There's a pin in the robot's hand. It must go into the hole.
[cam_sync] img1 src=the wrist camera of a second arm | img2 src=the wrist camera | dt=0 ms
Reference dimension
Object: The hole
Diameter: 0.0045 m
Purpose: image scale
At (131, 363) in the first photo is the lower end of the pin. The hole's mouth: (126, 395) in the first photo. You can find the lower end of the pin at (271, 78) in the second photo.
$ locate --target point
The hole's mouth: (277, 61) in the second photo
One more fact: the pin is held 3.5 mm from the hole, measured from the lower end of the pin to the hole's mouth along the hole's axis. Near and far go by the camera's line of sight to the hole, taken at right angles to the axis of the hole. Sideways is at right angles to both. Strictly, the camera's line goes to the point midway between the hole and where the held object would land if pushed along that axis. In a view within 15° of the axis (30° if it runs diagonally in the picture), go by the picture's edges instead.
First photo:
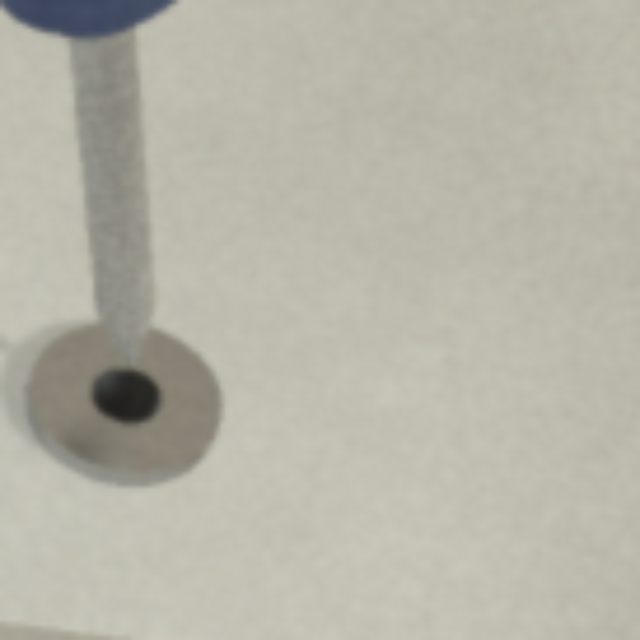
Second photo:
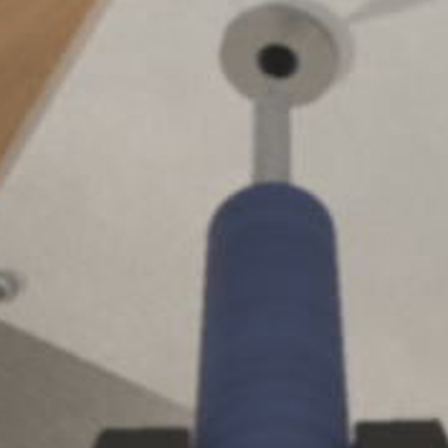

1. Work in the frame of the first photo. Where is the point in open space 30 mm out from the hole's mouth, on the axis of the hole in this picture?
(252, 56)
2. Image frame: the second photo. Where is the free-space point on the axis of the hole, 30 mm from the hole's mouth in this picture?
(218, 267)
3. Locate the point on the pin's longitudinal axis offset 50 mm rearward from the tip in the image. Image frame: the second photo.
(271, 366)
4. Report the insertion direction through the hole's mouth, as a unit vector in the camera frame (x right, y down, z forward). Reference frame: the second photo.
[0.10, -0.50, 0.86]
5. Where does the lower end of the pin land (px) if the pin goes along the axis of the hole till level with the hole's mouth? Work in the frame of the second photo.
(277, 57)
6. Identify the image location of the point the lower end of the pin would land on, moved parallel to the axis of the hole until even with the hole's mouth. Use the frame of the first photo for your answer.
(118, 398)
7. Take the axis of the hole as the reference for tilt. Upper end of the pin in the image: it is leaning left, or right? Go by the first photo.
left
